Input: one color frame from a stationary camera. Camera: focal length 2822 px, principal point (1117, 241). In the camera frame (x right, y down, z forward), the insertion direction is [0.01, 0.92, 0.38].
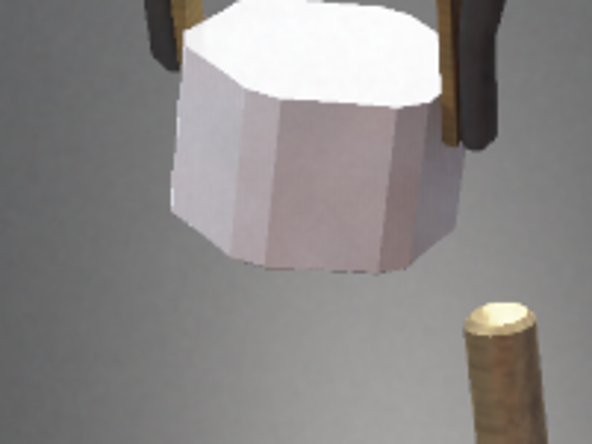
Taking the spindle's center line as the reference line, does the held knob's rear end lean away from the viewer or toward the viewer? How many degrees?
Toward, 5°
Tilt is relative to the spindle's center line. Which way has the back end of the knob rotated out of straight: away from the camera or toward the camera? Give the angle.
Toward the camera, 5°
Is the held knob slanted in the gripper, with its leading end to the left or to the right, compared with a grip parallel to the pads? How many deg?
0°
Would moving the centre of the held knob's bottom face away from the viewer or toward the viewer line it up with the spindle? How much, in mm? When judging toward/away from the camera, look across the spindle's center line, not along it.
Toward, 25.1 mm
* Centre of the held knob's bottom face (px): (314, 214)
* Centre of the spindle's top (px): (498, 313)
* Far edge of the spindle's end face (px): (496, 303)
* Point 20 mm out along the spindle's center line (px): (482, 161)
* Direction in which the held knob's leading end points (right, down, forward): [-0.21, 0.89, 0.40]
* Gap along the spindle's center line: 6.0 mm
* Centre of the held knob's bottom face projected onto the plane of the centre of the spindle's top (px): (320, 258)
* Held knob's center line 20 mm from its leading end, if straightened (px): (295, 66)
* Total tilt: 13°
